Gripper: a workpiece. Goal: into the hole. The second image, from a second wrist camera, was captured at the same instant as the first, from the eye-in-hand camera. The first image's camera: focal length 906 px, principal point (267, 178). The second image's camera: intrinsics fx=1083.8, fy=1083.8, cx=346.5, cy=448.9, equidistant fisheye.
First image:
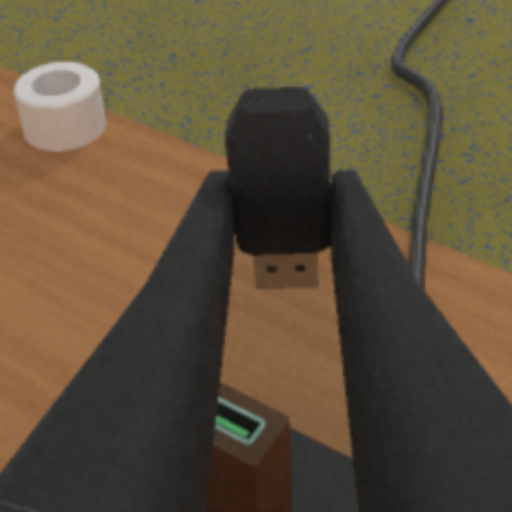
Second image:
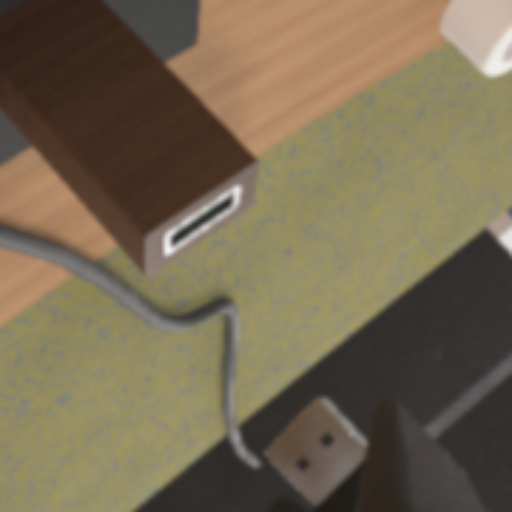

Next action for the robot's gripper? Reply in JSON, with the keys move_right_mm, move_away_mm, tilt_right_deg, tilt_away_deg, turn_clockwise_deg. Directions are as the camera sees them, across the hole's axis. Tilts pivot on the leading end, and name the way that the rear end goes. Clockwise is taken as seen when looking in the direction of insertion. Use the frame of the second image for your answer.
{"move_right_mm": 10.0, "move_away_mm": -11.3, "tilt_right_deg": -1, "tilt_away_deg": 3, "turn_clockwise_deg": 31}
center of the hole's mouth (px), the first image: (229, 418)
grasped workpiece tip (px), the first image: (287, 280)
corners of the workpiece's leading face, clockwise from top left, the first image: (256, 273), (318, 271), (319, 288), (255, 290)
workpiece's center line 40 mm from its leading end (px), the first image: (276, 111)
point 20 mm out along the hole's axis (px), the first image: (223, 353)
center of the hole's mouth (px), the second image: (202, 220)
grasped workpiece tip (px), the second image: (294, 424)
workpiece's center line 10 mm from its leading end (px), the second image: (338, 472)
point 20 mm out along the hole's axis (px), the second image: (289, 316)
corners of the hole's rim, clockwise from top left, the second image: (169, 234), (235, 190), (233, 206), (169, 250)
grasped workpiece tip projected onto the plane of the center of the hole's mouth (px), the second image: (170, 282)
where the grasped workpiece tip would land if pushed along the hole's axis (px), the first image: (289, 383)

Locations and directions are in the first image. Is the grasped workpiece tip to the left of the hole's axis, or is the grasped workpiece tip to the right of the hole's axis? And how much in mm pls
right, 12.8 mm
